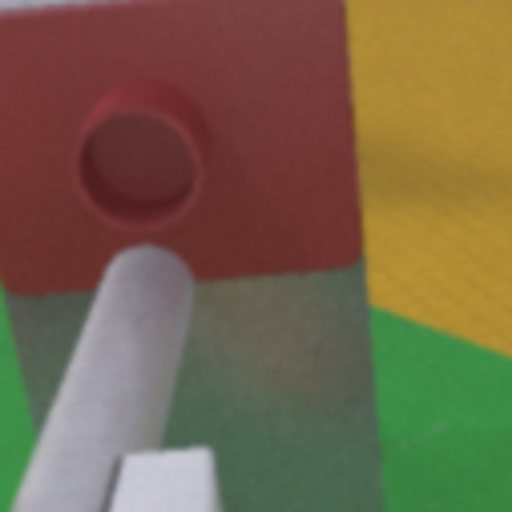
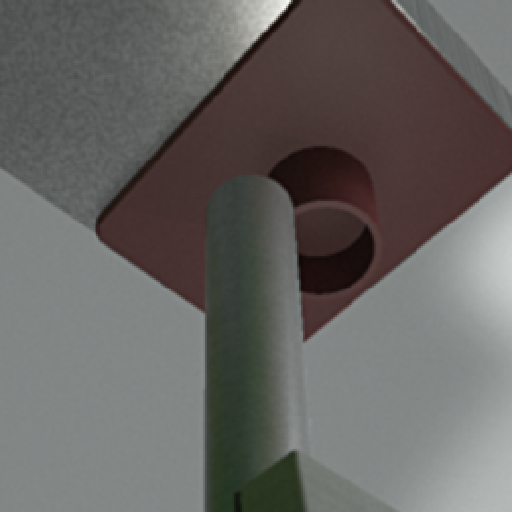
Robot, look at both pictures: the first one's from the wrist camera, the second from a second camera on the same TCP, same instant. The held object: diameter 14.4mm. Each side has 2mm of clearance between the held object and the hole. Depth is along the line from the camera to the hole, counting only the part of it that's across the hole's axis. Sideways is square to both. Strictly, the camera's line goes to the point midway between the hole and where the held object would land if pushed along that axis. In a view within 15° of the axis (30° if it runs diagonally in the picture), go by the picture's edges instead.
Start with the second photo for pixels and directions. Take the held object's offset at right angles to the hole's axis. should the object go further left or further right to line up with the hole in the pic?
further right
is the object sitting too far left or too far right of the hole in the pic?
too far left
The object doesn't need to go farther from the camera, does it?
Yes, it does.
